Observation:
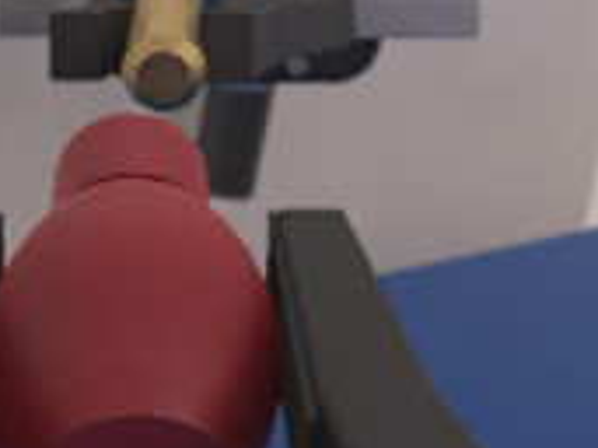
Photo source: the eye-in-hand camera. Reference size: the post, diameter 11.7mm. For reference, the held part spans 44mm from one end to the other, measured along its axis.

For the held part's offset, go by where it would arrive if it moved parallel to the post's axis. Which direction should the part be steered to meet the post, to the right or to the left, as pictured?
It should be steered to the right.
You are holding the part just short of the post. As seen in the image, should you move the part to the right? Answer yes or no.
Yes
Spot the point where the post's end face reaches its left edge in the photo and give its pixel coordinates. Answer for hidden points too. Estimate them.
(136,74)
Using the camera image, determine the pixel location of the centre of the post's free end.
(163,77)
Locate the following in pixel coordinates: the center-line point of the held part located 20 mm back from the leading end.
(131,289)
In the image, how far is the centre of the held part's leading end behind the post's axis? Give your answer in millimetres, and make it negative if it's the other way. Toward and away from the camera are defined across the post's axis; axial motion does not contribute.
3
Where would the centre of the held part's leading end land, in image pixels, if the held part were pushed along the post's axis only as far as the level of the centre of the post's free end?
(140,96)
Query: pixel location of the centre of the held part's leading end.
(130,178)
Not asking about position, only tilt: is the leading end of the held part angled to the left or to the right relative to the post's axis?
Left
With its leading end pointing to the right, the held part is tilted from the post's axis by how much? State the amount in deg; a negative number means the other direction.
-4
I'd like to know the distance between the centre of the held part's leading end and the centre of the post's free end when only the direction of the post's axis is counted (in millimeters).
29
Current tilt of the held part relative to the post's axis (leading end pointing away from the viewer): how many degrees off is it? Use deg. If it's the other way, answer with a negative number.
-8
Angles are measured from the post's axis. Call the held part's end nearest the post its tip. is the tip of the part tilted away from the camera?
no
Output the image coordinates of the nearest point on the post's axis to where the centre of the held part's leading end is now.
(158,154)
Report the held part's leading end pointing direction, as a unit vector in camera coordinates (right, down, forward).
[-0.08, -0.35, 0.93]
